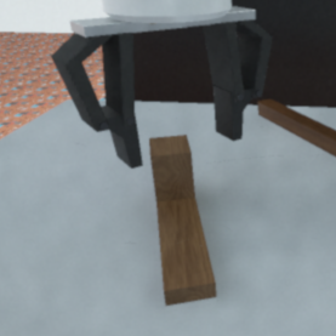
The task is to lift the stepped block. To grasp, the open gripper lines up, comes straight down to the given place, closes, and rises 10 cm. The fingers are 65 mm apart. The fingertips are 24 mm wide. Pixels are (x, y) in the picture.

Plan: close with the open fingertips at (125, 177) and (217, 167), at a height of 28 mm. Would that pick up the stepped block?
Yes
